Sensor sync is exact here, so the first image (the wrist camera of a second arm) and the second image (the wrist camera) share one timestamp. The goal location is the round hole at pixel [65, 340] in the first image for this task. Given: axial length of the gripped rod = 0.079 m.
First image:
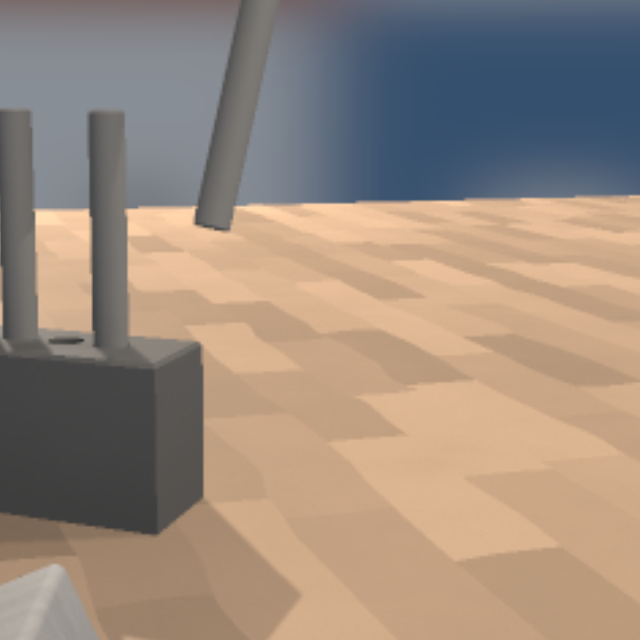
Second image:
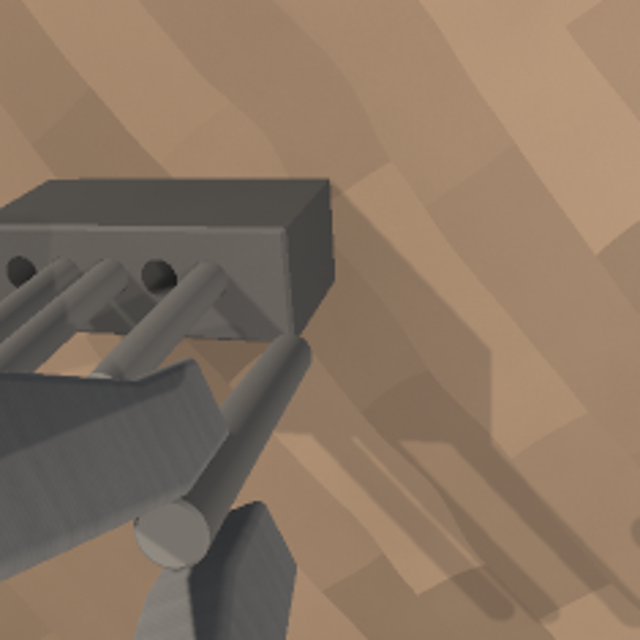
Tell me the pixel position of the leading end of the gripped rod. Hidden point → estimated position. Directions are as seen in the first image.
(211, 228)
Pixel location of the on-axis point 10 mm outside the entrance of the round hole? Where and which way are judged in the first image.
(64, 296)
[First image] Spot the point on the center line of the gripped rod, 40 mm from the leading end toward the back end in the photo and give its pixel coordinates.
(252, 35)
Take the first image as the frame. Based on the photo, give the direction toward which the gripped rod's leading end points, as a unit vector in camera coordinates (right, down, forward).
[-0.21, 0.98, 0.02]
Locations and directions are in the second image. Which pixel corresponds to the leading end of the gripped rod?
(290, 355)
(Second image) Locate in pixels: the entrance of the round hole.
(159, 277)
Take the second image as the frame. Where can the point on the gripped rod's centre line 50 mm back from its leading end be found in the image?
(230, 444)
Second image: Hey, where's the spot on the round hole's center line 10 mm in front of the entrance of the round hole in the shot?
(139, 296)
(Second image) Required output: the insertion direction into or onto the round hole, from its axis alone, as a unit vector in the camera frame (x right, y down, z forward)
[0.14, -0.40, 0.91]
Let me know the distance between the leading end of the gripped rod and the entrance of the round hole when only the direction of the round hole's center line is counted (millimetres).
26.8 mm
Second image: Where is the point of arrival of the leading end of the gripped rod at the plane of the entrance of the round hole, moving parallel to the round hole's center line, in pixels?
(327, 296)
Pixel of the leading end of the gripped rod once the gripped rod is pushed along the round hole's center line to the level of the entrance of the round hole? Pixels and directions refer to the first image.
(211, 356)
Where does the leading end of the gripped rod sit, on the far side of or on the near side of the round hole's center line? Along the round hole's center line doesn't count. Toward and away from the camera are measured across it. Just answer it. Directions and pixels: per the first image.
near side
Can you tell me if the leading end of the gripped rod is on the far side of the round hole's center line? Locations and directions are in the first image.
no
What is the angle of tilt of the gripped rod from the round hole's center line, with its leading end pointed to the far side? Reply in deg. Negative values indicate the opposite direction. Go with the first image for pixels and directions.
-8
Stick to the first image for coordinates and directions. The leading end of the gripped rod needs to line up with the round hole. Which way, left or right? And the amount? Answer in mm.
left, 31.0 mm
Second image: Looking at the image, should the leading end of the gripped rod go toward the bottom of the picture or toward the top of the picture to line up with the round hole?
up
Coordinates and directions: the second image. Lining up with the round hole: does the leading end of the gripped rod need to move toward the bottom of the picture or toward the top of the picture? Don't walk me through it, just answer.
up
